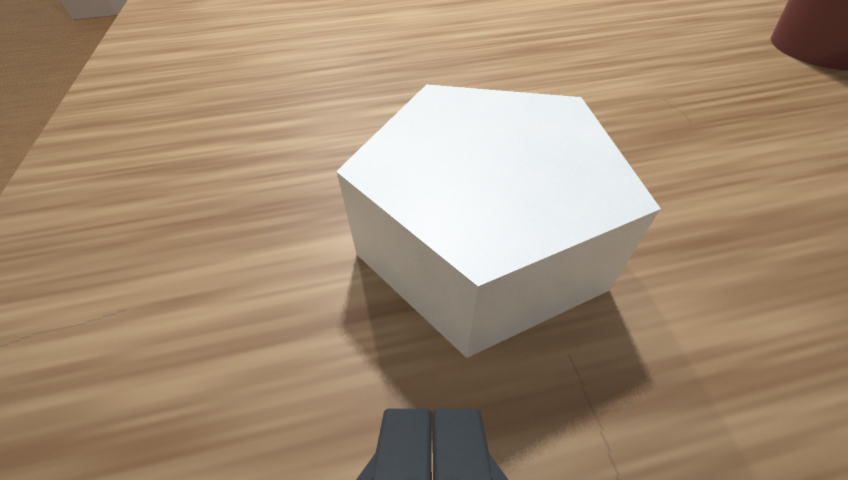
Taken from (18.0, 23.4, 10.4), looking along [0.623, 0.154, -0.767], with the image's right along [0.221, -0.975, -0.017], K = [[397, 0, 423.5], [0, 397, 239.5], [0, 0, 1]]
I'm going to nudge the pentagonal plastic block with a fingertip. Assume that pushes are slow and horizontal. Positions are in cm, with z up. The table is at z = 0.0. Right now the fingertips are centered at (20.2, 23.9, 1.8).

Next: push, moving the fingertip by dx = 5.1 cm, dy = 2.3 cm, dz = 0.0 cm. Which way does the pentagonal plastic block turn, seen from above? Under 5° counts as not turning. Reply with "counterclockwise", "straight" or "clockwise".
clockwise
